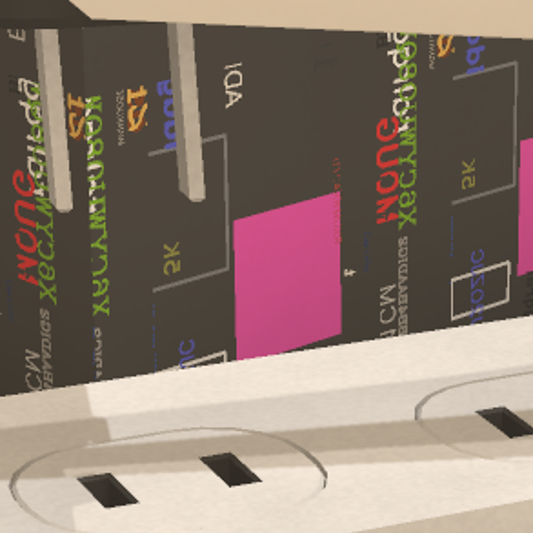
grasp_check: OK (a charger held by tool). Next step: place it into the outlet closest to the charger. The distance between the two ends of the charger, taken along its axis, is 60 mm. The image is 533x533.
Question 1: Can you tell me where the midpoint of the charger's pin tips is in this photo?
[127, 202]
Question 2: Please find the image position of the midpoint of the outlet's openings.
[169, 479]
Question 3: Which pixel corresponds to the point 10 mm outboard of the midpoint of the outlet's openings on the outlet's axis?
[166, 384]
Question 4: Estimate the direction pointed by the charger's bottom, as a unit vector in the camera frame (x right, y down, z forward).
[0.03, 0.96, 0.27]
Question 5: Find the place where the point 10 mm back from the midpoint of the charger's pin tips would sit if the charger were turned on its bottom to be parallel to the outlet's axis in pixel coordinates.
[123, 103]
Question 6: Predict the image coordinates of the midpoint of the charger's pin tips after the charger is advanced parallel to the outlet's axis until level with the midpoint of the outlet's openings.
[135, 445]
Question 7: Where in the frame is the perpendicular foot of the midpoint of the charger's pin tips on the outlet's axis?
[162, 231]
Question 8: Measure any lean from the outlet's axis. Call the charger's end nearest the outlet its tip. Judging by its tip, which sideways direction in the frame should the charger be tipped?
Left
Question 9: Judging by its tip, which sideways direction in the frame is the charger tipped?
Right
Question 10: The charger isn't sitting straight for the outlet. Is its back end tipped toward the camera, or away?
Away
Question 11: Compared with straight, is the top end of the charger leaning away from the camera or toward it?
Away
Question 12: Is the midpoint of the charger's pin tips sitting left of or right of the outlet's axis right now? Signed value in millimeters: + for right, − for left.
-3
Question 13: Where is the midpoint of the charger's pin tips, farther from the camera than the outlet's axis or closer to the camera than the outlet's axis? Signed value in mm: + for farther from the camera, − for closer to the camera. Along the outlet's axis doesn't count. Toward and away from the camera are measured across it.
9
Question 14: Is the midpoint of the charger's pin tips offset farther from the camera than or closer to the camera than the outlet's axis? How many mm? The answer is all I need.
9 mm farther
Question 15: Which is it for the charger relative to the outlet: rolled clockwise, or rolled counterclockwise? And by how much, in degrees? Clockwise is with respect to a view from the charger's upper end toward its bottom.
12° clockwise
